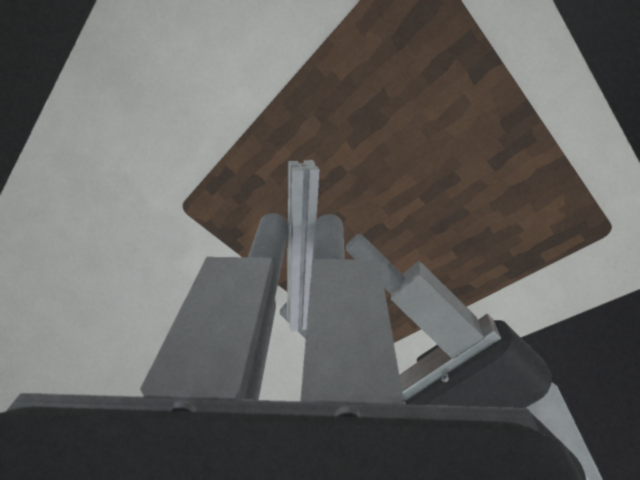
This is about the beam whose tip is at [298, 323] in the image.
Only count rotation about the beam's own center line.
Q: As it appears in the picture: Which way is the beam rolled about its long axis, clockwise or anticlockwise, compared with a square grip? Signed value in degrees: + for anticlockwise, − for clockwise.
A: 18

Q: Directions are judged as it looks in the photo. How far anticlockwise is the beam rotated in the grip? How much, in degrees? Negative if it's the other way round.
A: 18

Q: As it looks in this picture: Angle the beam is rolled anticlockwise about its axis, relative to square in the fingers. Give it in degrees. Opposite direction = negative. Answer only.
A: 18
